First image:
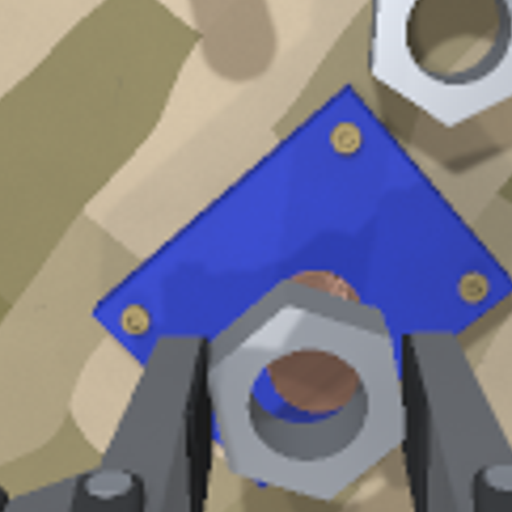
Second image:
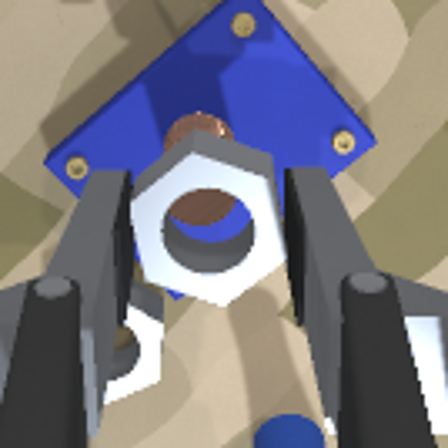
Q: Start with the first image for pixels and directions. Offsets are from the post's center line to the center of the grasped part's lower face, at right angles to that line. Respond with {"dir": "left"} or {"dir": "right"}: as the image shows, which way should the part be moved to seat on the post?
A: {"dir": "right"}
